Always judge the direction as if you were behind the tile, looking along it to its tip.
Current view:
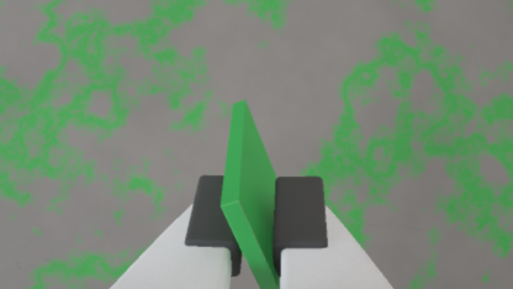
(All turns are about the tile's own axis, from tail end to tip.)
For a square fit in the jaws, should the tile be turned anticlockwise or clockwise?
Clockwise
